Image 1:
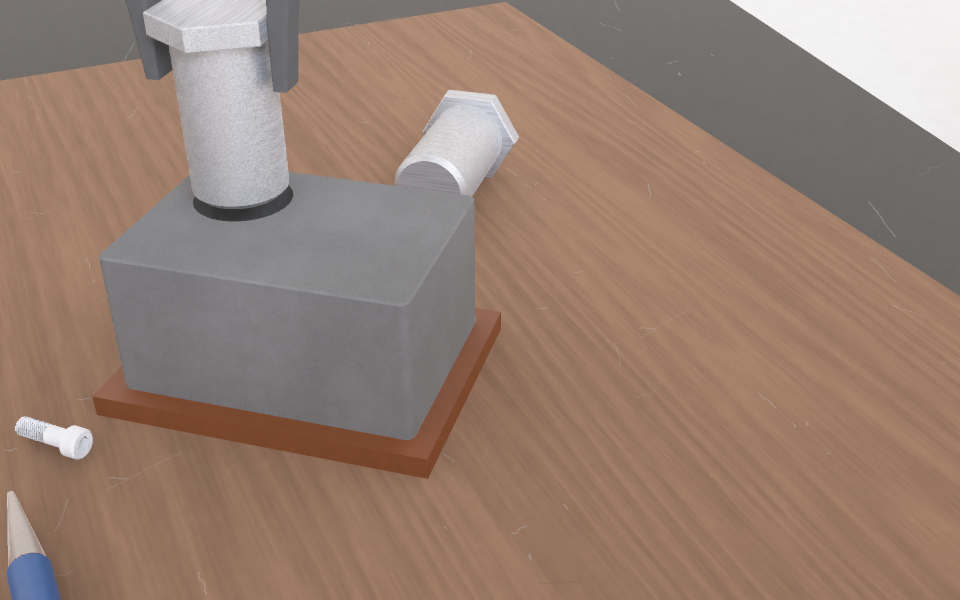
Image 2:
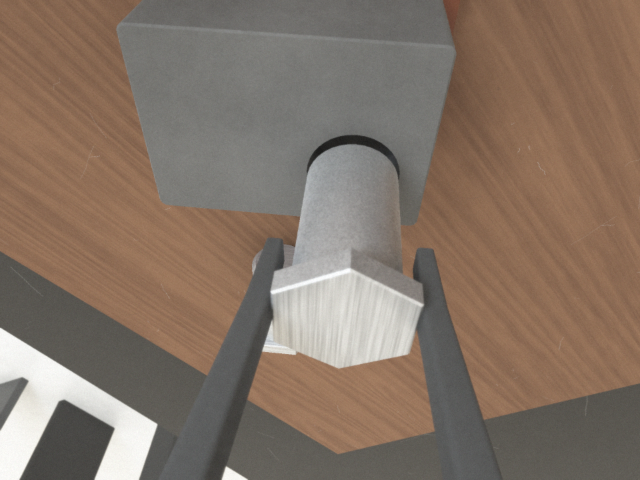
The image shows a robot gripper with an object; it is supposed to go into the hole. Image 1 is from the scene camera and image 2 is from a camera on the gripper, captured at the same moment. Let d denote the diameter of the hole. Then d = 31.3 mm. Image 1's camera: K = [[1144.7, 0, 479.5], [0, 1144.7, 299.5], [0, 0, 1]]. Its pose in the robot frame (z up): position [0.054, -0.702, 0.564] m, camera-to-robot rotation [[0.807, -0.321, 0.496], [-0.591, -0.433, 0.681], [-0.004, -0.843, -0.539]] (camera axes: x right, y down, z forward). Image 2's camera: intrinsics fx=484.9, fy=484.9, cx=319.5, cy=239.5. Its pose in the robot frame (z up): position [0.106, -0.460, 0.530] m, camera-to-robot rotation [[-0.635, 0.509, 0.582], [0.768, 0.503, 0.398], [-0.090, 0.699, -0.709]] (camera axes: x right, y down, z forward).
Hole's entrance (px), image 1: (243, 197)
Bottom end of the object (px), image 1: (241, 189)
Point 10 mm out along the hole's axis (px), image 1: (239, 169)
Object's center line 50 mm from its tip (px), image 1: (220, 35)
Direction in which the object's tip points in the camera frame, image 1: [0.01, 0.84, 0.54]
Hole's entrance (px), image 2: (352, 174)
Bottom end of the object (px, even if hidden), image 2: (352, 179)
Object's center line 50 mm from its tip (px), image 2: (345, 296)
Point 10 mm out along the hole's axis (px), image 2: (351, 193)
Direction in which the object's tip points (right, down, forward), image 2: [0.08, -0.70, 0.71]
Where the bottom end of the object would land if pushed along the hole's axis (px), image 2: (352, 173)
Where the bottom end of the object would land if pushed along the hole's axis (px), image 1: (242, 198)
